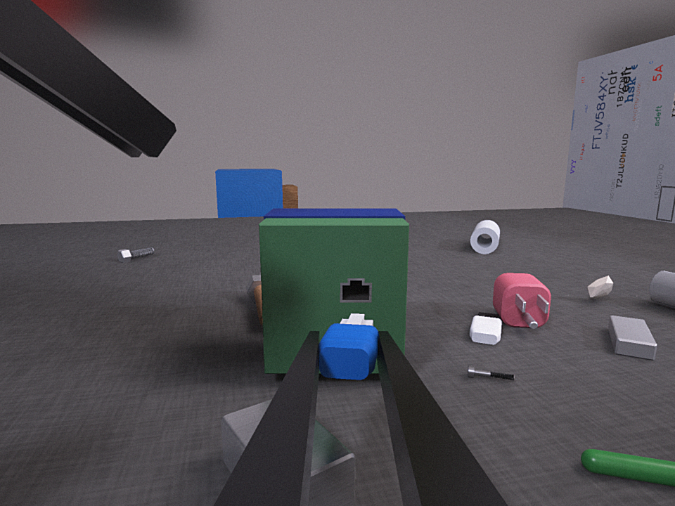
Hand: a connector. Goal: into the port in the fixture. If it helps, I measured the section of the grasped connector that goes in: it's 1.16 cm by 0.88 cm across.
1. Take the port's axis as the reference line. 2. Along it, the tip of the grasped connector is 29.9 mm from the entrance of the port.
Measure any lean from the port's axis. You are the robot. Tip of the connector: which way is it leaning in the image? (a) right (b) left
a
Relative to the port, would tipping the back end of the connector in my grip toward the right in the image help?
Yes
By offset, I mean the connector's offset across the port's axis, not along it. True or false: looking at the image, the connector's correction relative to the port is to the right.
True
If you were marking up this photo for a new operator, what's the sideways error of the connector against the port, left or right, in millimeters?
Left, 1 mm
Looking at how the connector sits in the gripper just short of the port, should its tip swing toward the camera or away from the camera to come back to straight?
Its tip should swing 7° toward the camera.
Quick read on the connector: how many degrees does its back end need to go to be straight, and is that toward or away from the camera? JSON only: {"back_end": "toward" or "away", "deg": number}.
{"back_end": "away", "deg": 7}
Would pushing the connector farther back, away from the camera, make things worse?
Yes
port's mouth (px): (355, 292)
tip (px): (357, 327)
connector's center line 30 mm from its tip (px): (347, 354)
